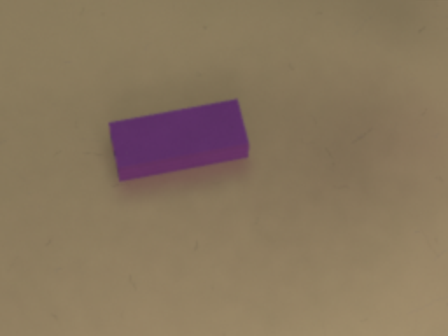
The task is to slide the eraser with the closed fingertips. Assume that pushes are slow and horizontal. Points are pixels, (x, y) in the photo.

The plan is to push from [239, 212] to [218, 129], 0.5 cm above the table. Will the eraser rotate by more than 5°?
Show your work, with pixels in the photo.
In the photo, it goes mostly up.
The center of mass is at [178, 140].
The push's line passes right of the center of mass.
Pushing up, right of the center of mass, turns it counterclockwise.
Answer: Yes.
